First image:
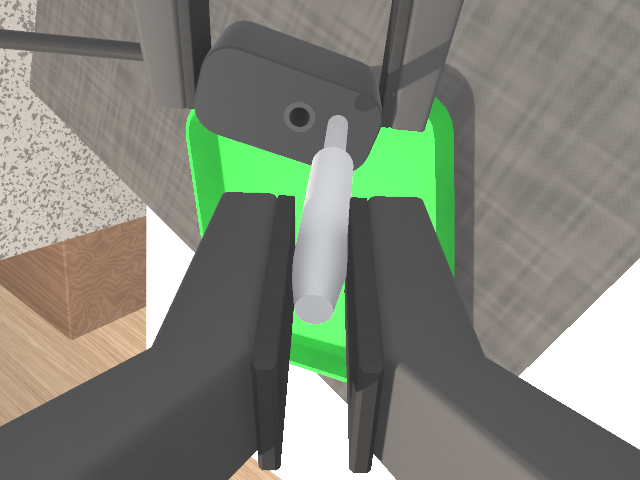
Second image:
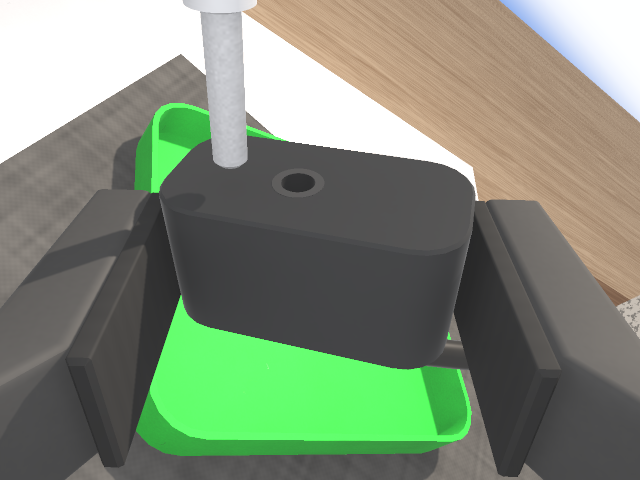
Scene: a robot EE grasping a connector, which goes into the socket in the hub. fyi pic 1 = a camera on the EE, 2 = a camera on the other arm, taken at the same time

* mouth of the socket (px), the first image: (299, 117)
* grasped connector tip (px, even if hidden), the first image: (338, 123)
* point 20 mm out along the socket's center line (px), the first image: (291, 162)
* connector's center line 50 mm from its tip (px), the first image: (316, 287)
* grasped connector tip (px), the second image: (230, 162)
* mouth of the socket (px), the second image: (298, 182)
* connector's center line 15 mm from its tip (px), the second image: (222, 33)
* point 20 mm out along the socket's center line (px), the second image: (293, 13)
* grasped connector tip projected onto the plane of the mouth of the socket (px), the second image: (233, 185)
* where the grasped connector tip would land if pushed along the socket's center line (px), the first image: (338, 116)
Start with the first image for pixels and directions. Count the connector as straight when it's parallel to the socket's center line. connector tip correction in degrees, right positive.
-2
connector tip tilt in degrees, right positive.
2
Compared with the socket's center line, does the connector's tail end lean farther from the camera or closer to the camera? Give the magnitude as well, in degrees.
0°
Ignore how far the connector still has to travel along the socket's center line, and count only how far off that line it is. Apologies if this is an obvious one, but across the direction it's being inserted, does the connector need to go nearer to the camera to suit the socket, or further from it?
further
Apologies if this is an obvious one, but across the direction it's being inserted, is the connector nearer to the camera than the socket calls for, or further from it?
nearer
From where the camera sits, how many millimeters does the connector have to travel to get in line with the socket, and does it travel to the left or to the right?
7.8 mm, to the left
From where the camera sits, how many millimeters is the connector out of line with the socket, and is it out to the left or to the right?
7.8 mm, to the right
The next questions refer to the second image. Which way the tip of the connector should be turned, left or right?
It should be turned to the right.
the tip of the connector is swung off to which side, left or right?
left
